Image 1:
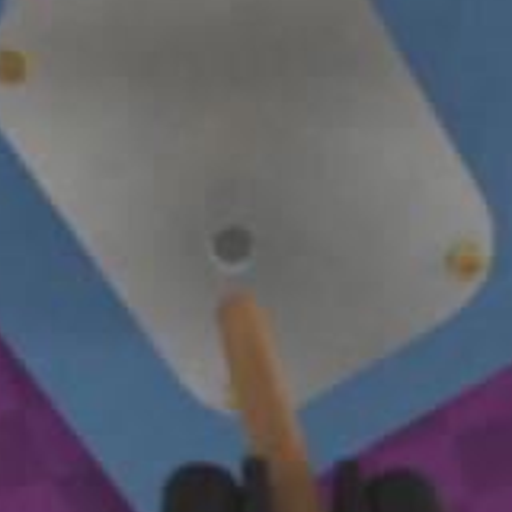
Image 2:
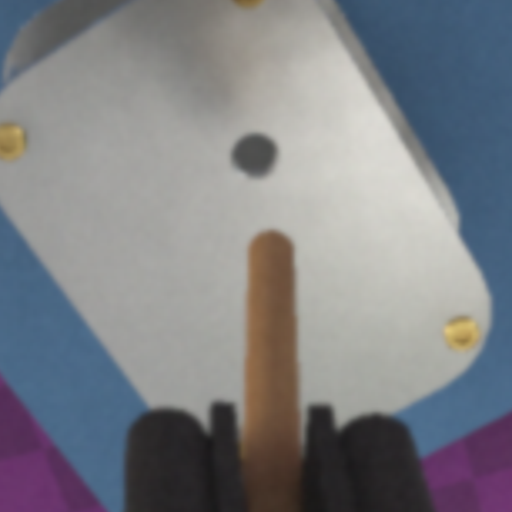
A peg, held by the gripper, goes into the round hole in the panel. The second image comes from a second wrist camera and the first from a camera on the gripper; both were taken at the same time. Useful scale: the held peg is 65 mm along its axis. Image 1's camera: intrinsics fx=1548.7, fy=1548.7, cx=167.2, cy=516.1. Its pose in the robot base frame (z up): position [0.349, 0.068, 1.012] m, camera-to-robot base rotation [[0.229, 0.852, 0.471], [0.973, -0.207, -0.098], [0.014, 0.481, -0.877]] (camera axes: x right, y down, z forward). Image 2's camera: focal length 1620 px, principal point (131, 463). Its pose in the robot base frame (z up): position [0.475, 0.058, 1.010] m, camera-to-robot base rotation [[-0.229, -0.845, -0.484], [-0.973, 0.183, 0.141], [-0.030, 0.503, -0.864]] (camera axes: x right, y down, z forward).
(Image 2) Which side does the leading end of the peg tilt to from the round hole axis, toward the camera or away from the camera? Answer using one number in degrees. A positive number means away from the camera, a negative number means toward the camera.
-1

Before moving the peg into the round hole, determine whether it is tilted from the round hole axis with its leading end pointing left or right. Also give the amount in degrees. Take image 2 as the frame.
right, 3°

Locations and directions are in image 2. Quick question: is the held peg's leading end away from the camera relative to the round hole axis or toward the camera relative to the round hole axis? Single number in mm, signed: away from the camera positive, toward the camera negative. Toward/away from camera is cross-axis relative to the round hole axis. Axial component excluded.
1.4

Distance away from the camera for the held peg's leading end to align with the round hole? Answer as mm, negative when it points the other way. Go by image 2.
-1.4
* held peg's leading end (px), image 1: (238, 314)
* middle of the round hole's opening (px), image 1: (233, 248)
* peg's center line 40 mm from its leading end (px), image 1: (283, 478)
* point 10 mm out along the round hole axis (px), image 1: (237, 276)
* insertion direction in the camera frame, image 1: [-0.01, -0.48, 0.88]
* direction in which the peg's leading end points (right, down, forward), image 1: [-0.06, -0.46, 0.89]
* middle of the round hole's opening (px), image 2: (255, 156)
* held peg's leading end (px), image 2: (271, 251)
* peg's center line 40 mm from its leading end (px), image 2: (272, 453)
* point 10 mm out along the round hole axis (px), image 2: (258, 187)
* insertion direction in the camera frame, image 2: [0.03, -0.50, 0.86]
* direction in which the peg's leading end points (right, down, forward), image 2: [0.07, -0.52, 0.85]
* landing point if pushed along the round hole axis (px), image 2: (261, 167)
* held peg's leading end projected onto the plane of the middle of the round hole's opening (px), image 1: (226, 238)
